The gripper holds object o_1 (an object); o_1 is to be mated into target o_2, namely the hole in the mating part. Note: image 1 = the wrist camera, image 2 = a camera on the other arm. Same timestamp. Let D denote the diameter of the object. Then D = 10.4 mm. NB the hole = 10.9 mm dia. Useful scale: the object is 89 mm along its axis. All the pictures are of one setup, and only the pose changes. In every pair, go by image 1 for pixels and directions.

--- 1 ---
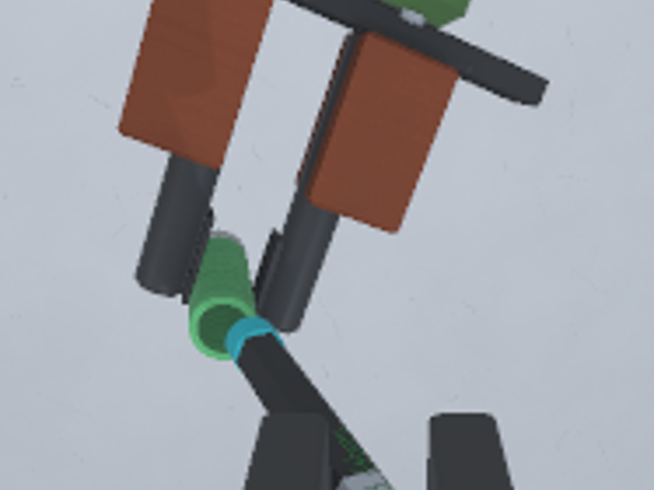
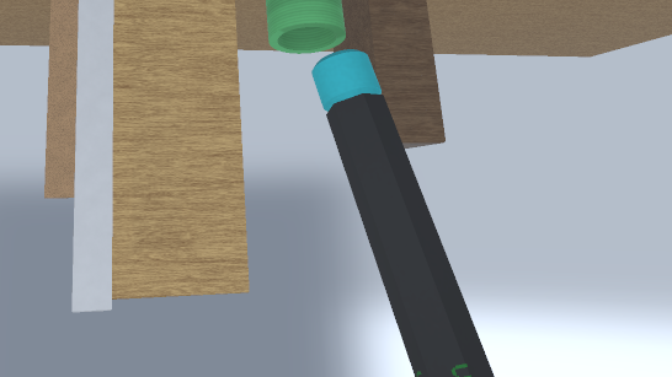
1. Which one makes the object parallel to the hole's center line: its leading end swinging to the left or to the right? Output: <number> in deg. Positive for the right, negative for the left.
12
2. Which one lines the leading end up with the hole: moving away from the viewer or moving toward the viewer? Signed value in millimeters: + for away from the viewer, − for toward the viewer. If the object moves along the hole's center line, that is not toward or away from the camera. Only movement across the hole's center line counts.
-1
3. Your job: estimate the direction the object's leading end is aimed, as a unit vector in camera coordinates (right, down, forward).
[-0.38, -0.45, 0.81]

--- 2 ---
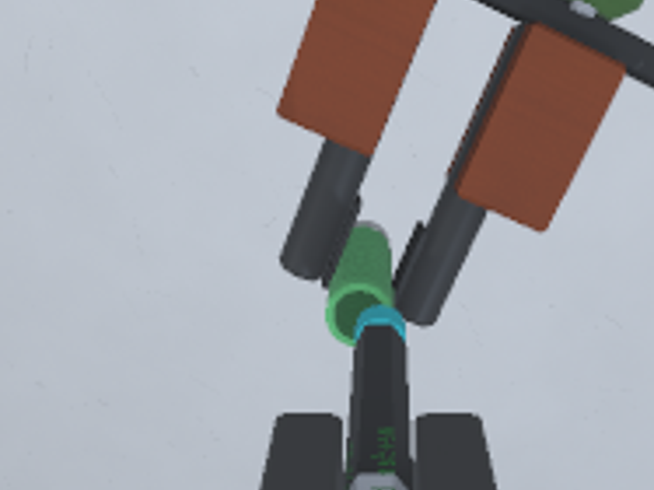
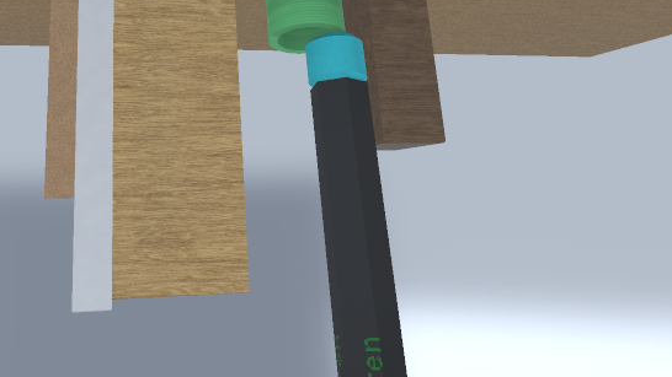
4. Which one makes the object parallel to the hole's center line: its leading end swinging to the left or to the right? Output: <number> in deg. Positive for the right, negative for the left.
0
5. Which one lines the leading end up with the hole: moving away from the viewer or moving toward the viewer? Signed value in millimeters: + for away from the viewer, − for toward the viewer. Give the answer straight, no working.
-2
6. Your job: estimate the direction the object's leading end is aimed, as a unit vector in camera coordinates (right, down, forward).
[0.01, -0.50, 0.87]

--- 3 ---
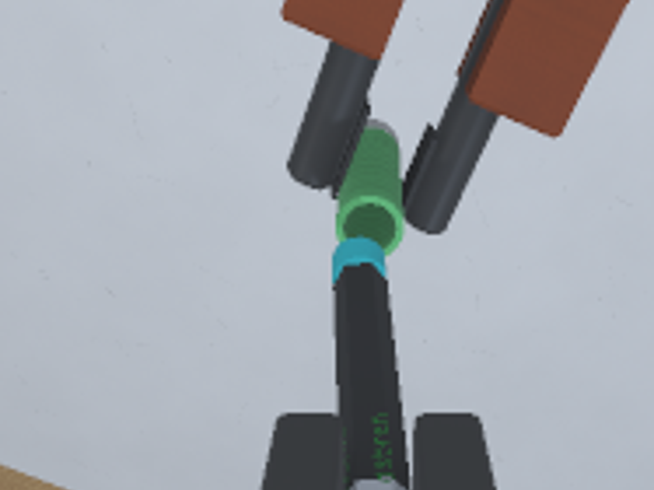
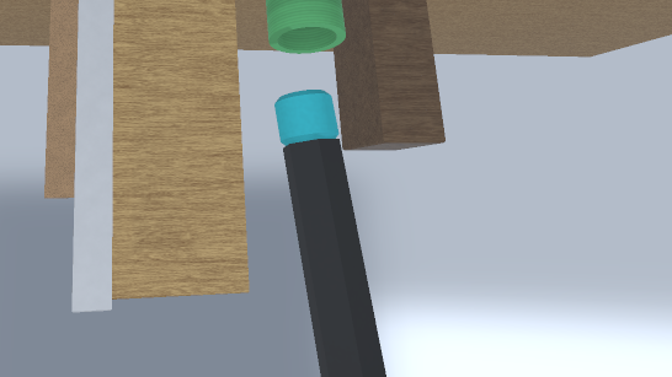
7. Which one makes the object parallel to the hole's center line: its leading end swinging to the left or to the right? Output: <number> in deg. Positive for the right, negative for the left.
4
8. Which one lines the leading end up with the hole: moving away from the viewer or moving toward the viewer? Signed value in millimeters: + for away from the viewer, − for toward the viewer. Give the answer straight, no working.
-1
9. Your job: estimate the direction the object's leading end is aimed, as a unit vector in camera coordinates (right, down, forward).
[-0.06, -0.70, 0.71]

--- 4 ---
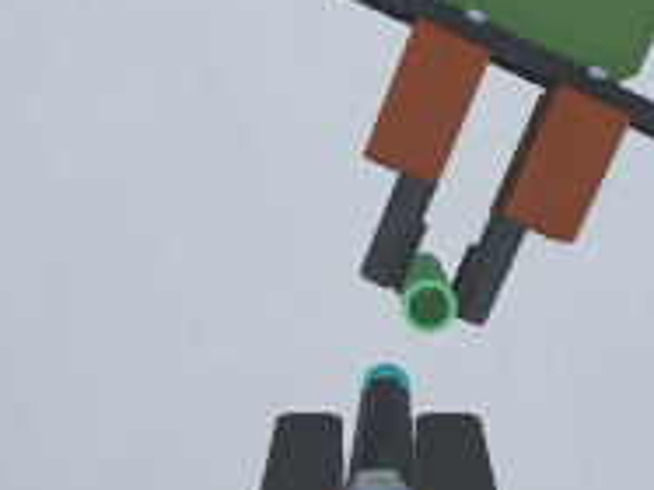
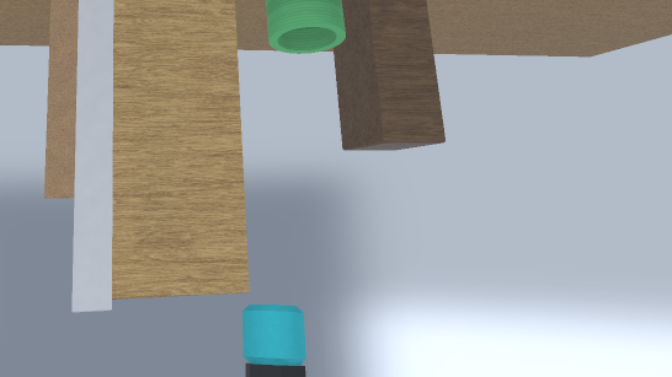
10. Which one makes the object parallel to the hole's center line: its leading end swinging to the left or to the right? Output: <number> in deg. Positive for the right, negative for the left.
-1
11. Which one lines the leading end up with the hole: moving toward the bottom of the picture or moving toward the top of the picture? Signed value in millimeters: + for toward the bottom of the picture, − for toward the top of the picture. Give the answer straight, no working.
-7
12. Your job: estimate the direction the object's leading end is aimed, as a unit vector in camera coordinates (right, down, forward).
[0.02, -0.30, 0.95]

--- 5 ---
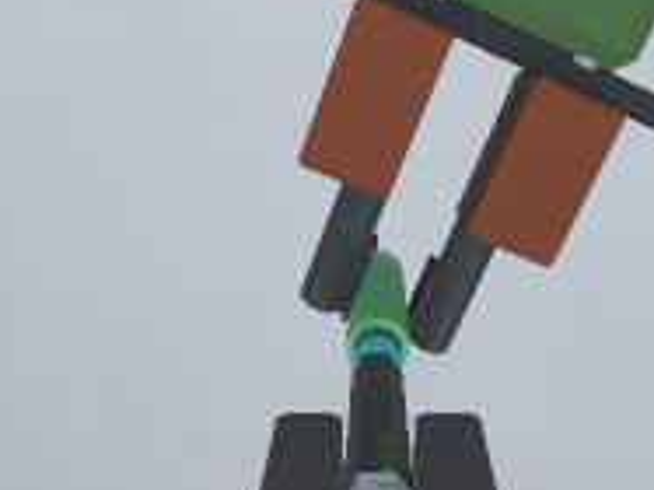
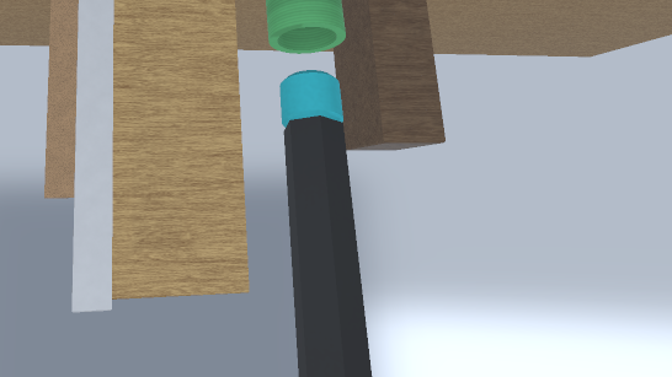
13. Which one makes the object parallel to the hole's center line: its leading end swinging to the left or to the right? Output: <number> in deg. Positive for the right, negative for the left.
0
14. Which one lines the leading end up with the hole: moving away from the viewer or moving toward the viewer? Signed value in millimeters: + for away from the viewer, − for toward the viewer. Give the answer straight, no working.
2
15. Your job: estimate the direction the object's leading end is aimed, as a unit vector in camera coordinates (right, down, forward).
[-0.01, -0.40, 0.92]
